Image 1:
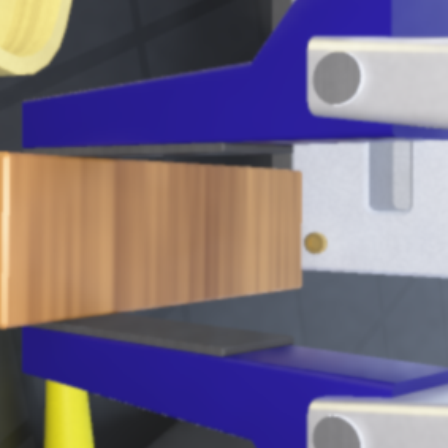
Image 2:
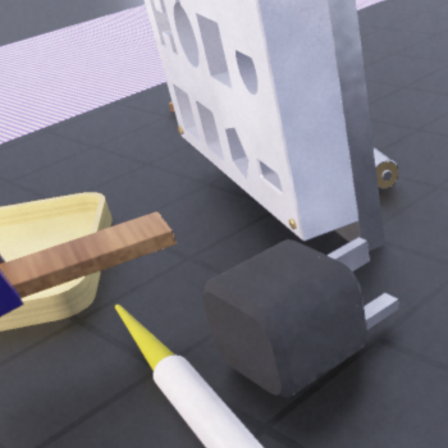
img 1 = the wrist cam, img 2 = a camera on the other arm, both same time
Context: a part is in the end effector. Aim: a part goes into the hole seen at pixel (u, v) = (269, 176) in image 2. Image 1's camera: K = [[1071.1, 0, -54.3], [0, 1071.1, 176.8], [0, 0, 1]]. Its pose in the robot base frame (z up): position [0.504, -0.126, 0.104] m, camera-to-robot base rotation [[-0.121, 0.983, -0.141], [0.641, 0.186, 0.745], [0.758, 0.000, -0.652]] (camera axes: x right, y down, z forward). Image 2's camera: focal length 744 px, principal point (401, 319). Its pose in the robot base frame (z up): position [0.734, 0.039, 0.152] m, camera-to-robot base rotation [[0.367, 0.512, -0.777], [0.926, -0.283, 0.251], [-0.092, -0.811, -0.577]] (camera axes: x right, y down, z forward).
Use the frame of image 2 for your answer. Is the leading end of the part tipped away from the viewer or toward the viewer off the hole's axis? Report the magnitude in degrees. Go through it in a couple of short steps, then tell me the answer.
If it were straight, the part would be seen about 81° from end-on
It's seen about 82° from end-on
Its tail end leans 82 - 81 = 1° away from the viewer, so its leading end points toward the viewer
Final answer: 1 deg toward
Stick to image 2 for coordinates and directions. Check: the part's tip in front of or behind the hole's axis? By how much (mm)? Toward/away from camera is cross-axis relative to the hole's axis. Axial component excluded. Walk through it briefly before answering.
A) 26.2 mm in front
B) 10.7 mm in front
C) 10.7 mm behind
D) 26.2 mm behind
Image 2: leading end at (167, 227), hole at (269, 176)
Image 1: leading end at (285, 228), hole at (387, 157)
Let g be the gap along the axis, d the offset away from image 2's camera, and s the offset downward in image 2
s ≈ 5.9 mm
In image 2 it looks 40.1 mm out along the axis: 0.95 g + 0.3 d = 40.1
In image 1 it looks 12.2 mm across the axis (down is positive): -0.88 d + 0.47 s = 12.2
Solving: g = 45.6 mm, d = -10.7 mm
Final answer: B
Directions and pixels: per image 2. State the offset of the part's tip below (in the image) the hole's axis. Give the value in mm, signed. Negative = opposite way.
5.9
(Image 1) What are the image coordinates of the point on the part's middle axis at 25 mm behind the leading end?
(210, 231)
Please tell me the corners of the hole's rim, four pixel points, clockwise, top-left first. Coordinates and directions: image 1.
(367, 104), (408, 102), (408, 211), (367, 210)
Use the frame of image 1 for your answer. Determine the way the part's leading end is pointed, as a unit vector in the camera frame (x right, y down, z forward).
[0.66, 0.02, 0.75]
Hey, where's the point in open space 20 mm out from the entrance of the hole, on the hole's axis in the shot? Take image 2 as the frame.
(221, 192)
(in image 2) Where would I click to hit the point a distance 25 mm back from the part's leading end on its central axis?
(96, 251)
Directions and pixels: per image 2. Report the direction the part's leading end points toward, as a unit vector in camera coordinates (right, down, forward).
[0.85, -0.38, 0.37]
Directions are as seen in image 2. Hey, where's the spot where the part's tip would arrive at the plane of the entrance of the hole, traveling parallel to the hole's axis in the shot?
(282, 188)
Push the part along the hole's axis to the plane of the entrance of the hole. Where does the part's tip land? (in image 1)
(383, 220)
